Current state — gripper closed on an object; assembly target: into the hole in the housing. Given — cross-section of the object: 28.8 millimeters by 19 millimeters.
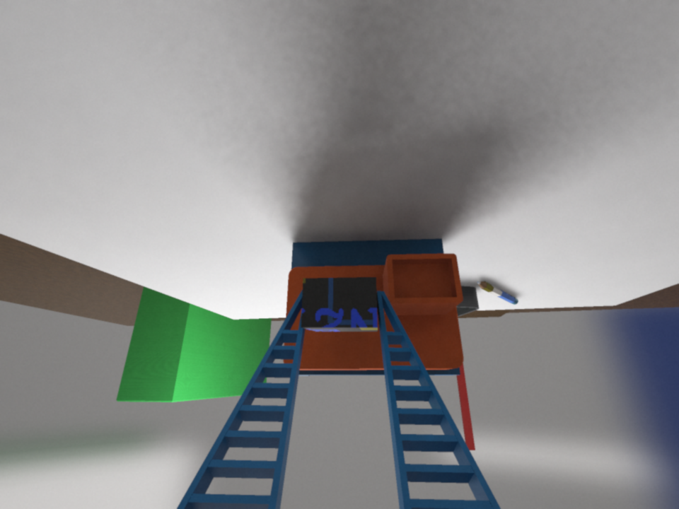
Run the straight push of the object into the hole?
Not yet. Swing the object's tail end 6° to the far side, pivoting on its leading end. Move the object 30.7 mm right and 28.5 mm to the far side. Then push it straight in.
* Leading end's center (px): (346, 310)
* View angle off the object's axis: 8°
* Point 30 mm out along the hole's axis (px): (437, 255)
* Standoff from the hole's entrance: 3.3 mm
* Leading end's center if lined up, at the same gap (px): (424, 275)
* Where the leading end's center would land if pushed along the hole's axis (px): (346, 312)
